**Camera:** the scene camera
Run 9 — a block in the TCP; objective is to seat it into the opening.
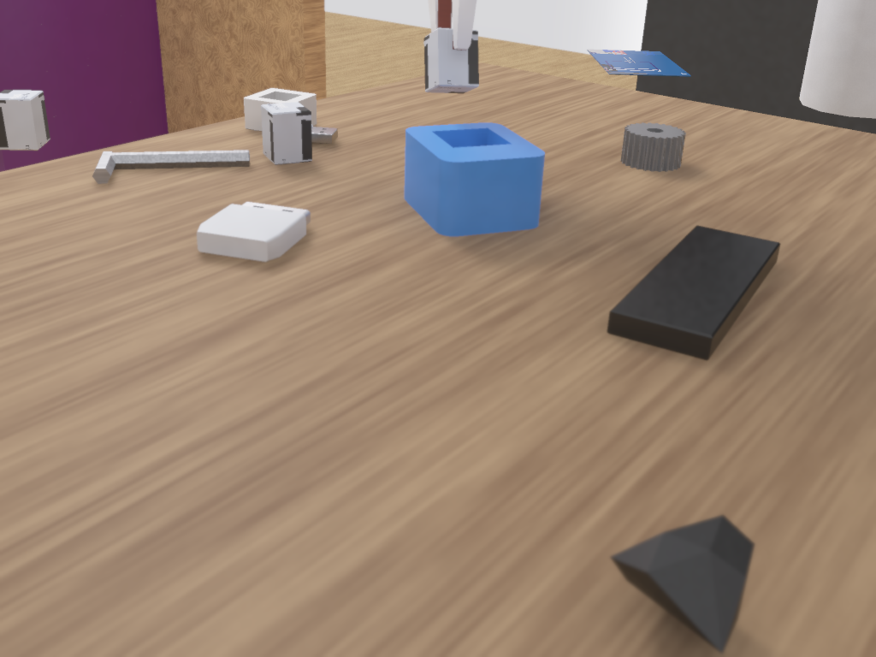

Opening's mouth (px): x=471, y=137
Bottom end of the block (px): x=451, y=89
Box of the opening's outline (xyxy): [431, 128, 512, 147]
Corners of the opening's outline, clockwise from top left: x=431, y=131, x=487, y=128, x=512, y=143, x=453, y=147
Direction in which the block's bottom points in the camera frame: [0.02, 1.00, 0.09]
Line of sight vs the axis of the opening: 75 deg
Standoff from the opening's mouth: 9 mm
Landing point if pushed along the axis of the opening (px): x=450, y=112
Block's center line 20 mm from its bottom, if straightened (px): x=453, y=39
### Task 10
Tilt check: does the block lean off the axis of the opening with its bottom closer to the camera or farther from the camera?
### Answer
Closer
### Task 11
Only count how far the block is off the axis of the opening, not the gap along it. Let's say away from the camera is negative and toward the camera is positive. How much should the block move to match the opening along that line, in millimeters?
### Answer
+38 mm
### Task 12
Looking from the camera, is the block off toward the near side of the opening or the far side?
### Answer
Far side
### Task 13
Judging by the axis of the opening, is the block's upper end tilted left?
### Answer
Yes
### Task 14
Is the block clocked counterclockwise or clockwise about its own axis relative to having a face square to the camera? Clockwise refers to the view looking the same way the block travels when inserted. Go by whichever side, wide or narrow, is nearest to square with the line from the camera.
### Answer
Counterclockwise
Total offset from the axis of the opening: 39 mm
